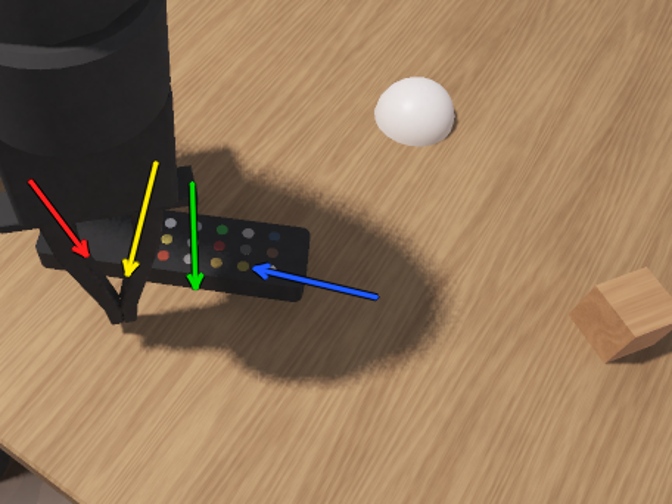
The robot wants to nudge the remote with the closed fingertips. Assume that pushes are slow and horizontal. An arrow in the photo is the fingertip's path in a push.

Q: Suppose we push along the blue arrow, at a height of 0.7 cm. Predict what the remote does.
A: It slides along with almost no turn.
